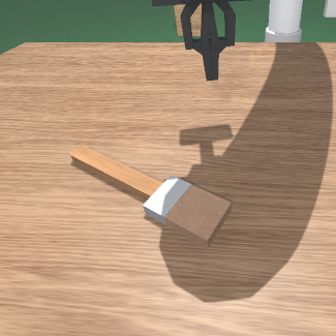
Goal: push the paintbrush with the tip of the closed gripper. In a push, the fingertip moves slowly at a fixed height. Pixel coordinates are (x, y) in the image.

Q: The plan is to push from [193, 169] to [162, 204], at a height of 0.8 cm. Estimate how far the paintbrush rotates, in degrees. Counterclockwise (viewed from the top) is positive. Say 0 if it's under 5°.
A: -19
